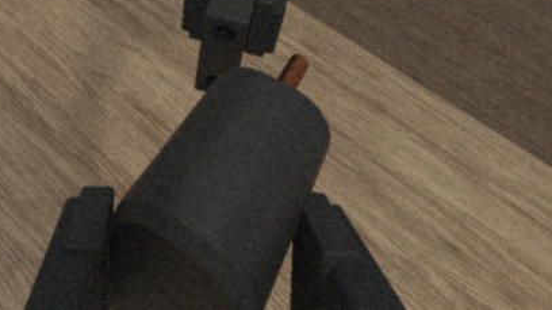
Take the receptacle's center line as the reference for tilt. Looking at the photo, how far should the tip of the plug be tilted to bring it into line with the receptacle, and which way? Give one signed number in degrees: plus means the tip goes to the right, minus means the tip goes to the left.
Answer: -16°
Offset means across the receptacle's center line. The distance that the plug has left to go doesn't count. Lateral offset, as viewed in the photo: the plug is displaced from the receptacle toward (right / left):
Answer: Right
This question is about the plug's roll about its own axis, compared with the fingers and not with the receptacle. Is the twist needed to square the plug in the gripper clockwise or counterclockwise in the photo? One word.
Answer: counterclockwise
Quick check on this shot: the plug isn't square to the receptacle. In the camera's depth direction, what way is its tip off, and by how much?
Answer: Away from the camera, 9°
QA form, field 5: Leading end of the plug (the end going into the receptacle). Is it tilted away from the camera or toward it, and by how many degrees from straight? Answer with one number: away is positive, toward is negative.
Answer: 9°
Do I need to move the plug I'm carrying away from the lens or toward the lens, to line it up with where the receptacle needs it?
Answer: I need to move it toward the lens.
